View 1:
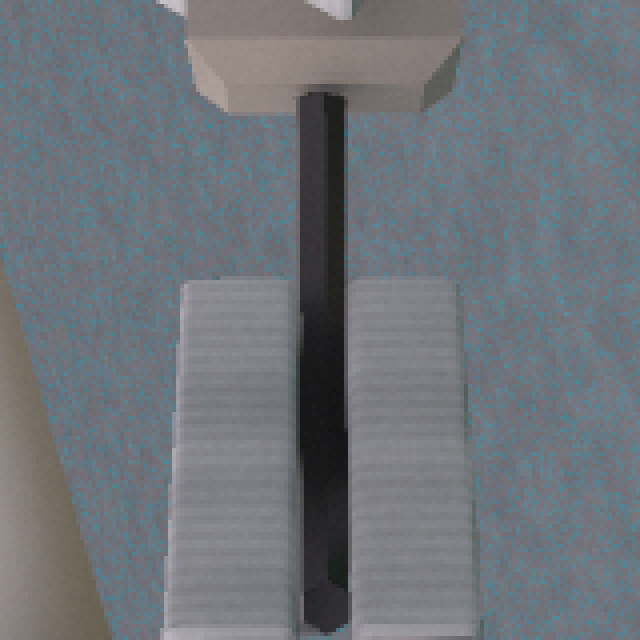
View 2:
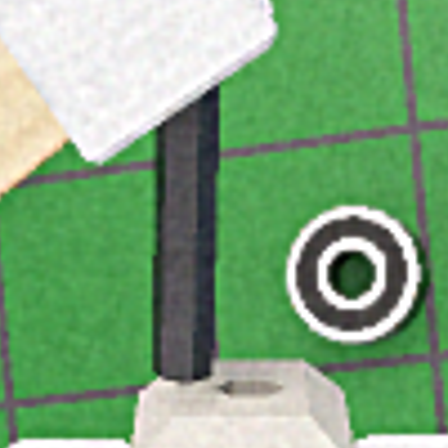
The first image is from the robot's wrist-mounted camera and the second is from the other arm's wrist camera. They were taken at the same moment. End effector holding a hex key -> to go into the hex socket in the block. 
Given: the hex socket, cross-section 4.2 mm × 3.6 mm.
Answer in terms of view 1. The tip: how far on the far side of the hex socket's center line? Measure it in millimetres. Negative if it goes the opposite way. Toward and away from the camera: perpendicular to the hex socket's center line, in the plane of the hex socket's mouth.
-3.8

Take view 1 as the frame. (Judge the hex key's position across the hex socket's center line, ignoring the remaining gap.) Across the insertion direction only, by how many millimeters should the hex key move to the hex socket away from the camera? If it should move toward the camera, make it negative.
+3.8 mm

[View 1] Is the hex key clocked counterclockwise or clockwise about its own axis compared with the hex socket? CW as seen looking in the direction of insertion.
Clockwise

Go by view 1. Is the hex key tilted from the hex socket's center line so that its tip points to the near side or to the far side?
Near side

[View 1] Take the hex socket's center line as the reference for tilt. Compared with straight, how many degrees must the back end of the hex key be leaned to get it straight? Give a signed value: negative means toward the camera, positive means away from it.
-2°

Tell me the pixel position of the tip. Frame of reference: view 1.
(320, 97)

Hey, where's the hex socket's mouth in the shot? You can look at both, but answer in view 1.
(321, 102)

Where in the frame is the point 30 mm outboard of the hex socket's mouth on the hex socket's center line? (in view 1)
(324, 538)

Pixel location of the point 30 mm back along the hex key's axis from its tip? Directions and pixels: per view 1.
(323, 546)

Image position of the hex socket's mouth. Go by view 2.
(249, 388)

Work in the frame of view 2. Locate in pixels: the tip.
(182, 376)

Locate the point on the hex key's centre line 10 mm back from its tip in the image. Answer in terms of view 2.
(186, 198)

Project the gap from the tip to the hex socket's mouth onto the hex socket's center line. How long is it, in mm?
0.7 mm

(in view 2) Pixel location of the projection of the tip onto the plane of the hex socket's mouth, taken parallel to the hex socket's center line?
(182, 389)

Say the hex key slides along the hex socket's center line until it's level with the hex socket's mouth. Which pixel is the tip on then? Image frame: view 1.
(320, 86)
